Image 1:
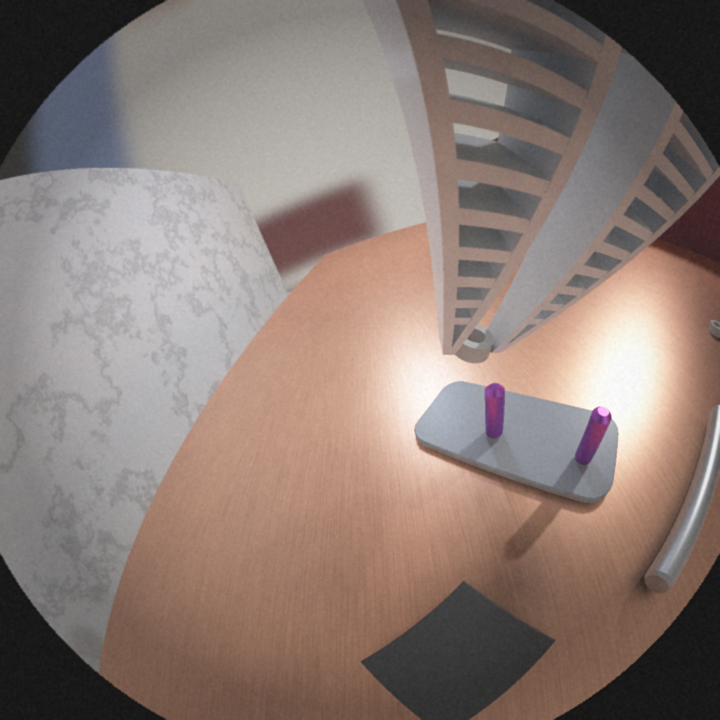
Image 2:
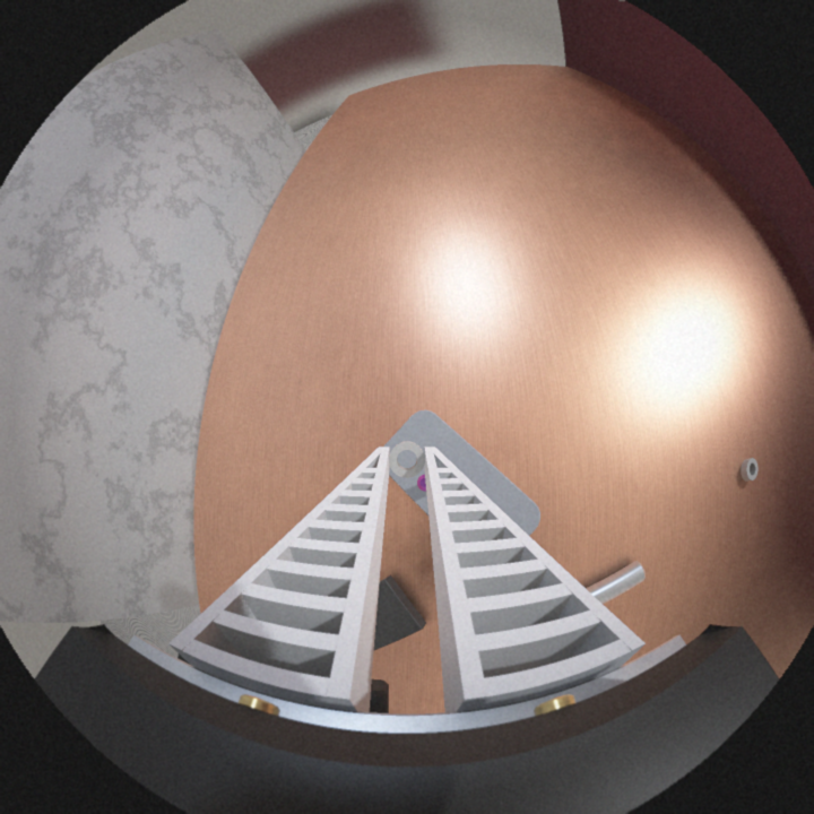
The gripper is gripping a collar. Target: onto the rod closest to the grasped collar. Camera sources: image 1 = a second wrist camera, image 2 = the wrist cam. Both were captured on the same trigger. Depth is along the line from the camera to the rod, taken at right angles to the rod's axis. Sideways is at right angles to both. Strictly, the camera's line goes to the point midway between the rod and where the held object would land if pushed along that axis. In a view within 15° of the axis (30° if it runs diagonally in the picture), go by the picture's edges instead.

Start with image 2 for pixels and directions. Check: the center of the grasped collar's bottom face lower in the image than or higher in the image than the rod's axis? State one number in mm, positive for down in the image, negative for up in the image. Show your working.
Leading end at (407, 458), rod at (424, 482)
Gap along the axis ≈ 11.9 mm
Pushed straight on, it lands at (414, 460)
Its miss has a component of 22.3 px up in the image
Scale that way ≈ 2.06 px/mm
Offset = 22.3 / 2.06 = 10.8 mm
So: -10.8
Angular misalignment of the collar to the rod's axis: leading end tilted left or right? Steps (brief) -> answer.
Leading end at (407, 458)
10 mm back along its center line: (407, 460)
If it were straight, that would be at (399, 456)
The difference has a component of 6.6 px right
At about 2.3 px/mm, that's 6.6 / 2.3 = 2.9 mm
Its back end leans asin(2.9 / 10) = 17° that way, so its leading end points left
So: left
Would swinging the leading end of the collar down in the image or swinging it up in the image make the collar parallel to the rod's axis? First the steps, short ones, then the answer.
Leading end at (407, 458)
10 mm back along its center line: (407, 460)
If it were straight, that would be at (399, 456)
The difference has a component of 5.0 px down in the image
At about 2.39 px/mm, that's 5.0 / 2.39 = 2.1 mm
Its back end leans asin(2.1 / 10) = 12° that way, so its leading end points up in the image
So: down
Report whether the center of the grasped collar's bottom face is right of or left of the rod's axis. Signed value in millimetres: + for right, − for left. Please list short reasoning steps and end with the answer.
Leading end at (407, 458), rod at (424, 482)
Gap along the axis ≈ 11.9 mm
Pushed straight on, it lands at (414, 460)
Its miss has a component of 10.1 px left
Scale that way ≈ 2.01 px/mm
Offset = 10.1 / 2.01 = 5.0 mm
So: -5.0
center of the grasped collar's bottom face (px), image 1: (469, 350)
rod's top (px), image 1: (494, 386)
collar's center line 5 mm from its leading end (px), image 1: (473, 339)
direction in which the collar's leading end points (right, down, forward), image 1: [0.04, 0.73, 0.68]
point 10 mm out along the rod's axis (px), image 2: (419, 482)
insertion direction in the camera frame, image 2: [0.29, 0.26, 0.92]
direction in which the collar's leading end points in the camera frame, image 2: [0.00, 0.07, 1.00]
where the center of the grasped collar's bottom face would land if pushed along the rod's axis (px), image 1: (472, 374)
